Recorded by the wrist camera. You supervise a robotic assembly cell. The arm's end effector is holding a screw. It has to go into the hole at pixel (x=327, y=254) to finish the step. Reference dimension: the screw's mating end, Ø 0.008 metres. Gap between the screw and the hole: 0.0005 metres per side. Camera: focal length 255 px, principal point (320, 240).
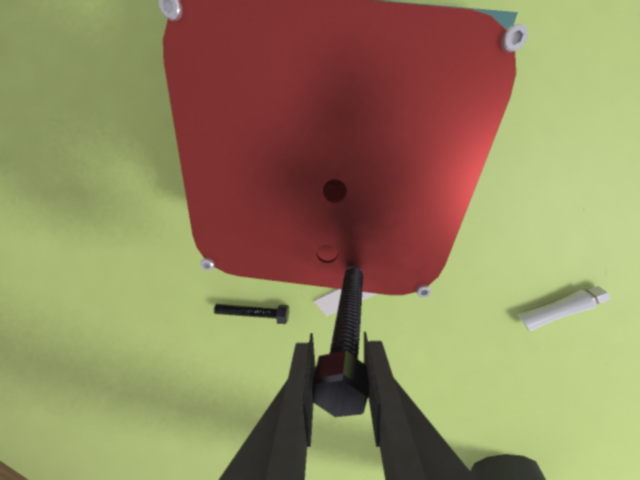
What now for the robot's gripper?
Swing the screw's rear end 6 deg to the right and 5 deg further from the camera, pivoting on its tip. Move the screw 11 mm to the left and 8 mm nearer to the camera. Then slide it straight in.

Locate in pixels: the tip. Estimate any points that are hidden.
(353, 274)

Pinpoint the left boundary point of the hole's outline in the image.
(316, 253)

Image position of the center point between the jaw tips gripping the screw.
(338, 350)

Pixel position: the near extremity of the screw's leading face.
(354, 266)

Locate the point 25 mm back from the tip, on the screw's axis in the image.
(349, 312)

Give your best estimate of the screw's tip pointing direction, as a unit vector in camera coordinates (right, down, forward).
[0.18, -0.38, 0.90]

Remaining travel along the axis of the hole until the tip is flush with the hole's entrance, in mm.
3 mm

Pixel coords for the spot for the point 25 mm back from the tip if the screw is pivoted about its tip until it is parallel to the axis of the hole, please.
(356, 318)

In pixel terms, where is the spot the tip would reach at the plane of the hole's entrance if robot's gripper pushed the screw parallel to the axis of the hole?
(353, 270)

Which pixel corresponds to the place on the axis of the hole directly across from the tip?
(326, 257)
